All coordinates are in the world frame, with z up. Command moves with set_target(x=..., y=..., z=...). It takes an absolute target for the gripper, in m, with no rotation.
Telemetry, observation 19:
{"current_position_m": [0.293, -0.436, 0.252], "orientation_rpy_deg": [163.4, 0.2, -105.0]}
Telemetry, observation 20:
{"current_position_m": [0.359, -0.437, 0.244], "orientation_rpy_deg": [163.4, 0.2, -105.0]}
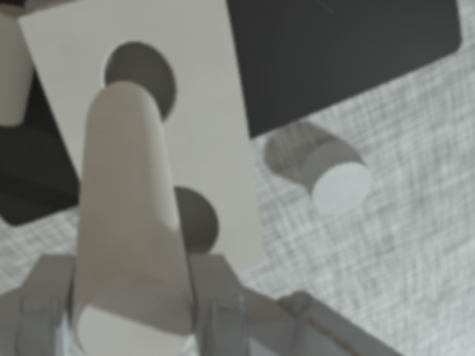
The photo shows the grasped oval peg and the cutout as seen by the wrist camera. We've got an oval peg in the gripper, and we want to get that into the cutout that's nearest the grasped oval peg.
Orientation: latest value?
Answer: [163.4, 0.2, -105.0]

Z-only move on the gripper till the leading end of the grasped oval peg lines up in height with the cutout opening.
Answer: set_target(x=0.359, y=-0.437, z=0.207)

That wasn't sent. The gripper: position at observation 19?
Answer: [0.293, -0.436, 0.252]

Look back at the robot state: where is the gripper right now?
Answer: [0.359, -0.437, 0.244]
